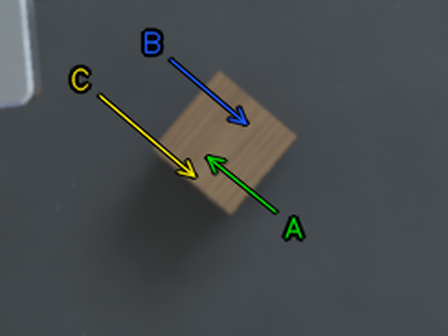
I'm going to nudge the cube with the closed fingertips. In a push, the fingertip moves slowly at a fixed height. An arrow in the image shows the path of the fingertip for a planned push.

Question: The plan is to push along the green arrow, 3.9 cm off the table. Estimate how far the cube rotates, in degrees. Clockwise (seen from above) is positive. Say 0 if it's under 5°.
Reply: 40
